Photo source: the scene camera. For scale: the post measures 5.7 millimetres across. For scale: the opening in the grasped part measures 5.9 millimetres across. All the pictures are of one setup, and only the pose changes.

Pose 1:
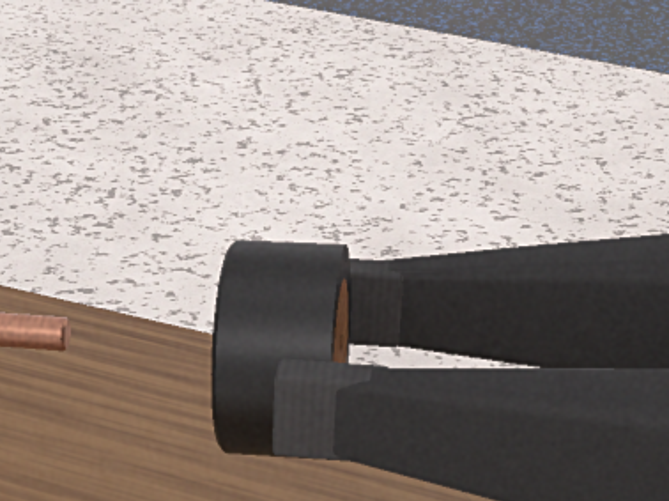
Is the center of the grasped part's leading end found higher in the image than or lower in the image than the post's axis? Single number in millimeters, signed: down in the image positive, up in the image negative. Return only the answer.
0.1

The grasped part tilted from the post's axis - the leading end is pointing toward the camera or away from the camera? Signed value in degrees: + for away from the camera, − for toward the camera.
1.6
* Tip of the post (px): (67, 334)
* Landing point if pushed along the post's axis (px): (67, 334)
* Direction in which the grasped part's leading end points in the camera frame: [-0.98, -0.06, 0.18]
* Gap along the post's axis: 26.8 mm

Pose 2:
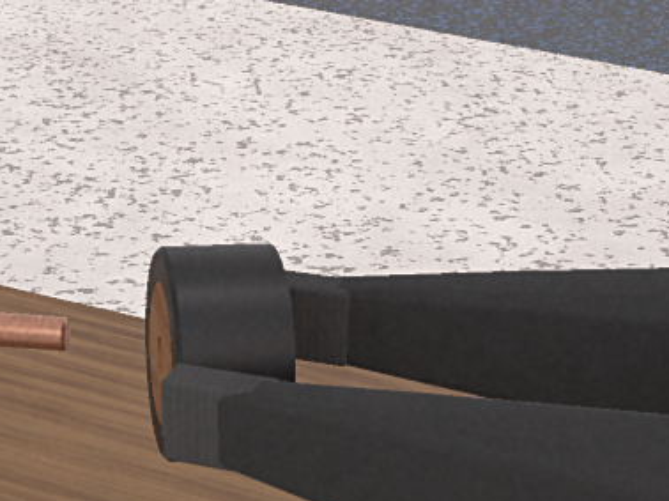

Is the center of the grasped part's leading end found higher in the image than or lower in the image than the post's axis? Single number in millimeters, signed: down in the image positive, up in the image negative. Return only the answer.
2.2

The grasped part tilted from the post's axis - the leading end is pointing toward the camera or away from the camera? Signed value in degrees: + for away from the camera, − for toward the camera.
-17.8
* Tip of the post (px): (67, 334)
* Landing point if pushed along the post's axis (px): (60, 347)
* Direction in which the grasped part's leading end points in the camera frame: [-0.99, 0.05, -0.15]
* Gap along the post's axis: 16.5 mm

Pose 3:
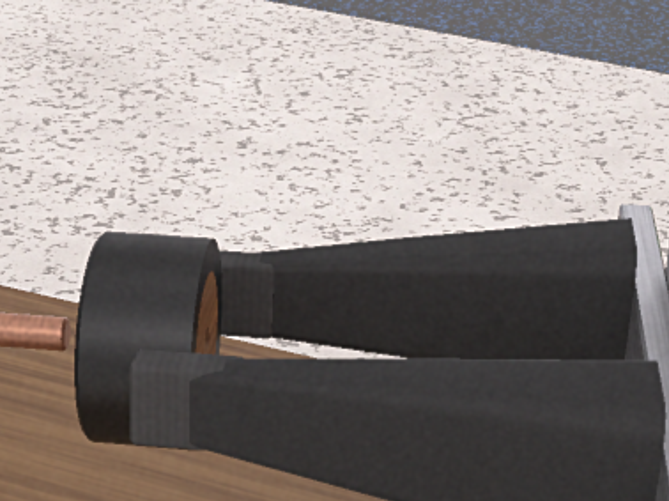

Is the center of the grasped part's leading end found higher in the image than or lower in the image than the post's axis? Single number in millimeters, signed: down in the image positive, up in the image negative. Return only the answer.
0.0

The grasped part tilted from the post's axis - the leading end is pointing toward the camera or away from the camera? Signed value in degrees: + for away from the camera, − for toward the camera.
0.0
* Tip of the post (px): (67, 334)
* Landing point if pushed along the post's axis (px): (67, 334)
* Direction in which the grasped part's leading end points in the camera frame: [-0.99, -0.08, 0.15]
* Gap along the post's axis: 4.9 mm

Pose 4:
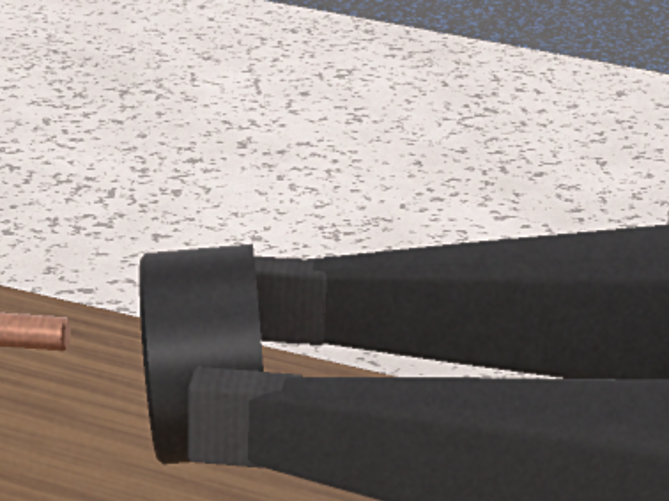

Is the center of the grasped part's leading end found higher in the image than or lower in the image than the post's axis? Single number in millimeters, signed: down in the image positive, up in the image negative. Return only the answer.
3.0

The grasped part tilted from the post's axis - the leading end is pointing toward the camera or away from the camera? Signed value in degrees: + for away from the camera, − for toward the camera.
-6.1
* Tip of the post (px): (67, 334)
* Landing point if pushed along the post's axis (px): (65, 352)
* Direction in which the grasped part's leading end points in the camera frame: [-1.00, 0.08, 0.05]
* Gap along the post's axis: 14.1 mm

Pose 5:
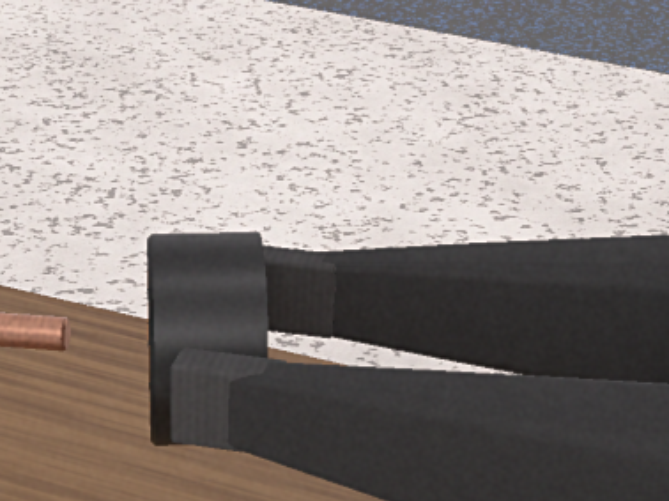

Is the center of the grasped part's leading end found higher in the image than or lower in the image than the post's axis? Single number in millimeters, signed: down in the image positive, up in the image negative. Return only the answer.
-0.1

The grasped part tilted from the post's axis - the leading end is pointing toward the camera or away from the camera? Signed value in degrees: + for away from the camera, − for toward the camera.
-10.0
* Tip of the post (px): (67, 334)
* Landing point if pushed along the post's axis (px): (67, 334)
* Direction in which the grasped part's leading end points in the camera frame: [-1.00, 0.02, -0.02]
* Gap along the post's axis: 13.6 mm

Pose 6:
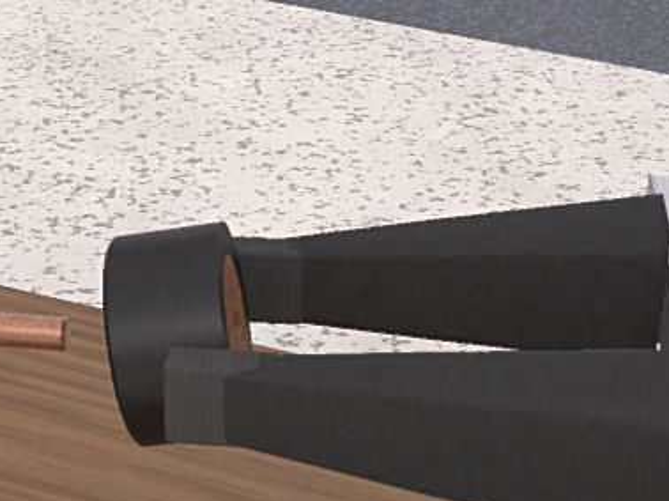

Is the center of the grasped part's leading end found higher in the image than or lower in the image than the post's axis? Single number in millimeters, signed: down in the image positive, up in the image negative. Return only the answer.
0.6

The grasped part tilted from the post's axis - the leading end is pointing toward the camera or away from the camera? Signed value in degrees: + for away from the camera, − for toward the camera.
1.0
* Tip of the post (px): (67, 334)
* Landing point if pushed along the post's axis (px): (65, 337)
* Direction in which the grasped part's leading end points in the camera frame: [-0.98, 0.12, 0.17]
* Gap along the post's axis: 10.3 mm

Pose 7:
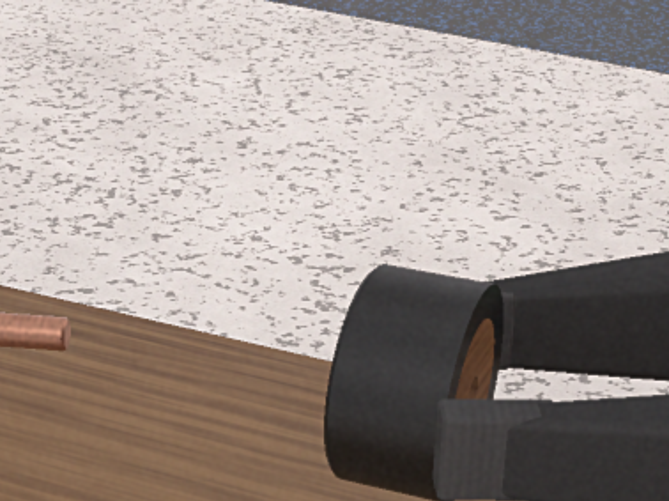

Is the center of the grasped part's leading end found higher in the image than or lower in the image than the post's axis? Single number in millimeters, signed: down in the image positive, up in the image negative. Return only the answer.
2.4

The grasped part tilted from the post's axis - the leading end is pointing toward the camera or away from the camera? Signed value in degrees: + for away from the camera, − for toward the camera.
12.7
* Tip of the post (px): (67, 334)
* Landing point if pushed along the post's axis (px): (60, 348)
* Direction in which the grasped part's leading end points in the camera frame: [-0.91, -0.21, 0.36]
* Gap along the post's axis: 48.7 mm

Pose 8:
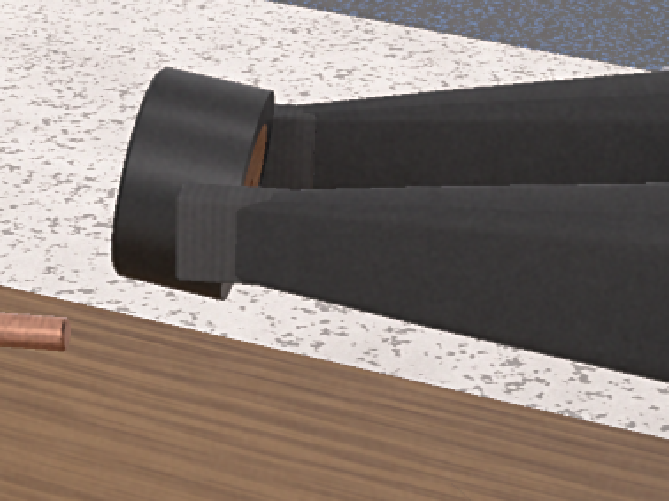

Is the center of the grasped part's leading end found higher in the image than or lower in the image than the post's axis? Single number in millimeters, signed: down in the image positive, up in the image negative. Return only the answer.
-27.4

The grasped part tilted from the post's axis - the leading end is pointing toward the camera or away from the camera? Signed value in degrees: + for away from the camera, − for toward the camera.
-1.5
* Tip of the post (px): (67, 334)
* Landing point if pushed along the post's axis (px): (77, 167)
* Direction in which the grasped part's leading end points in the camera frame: [-0.96, -0.24, 0.11]
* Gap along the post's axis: 10.3 mm
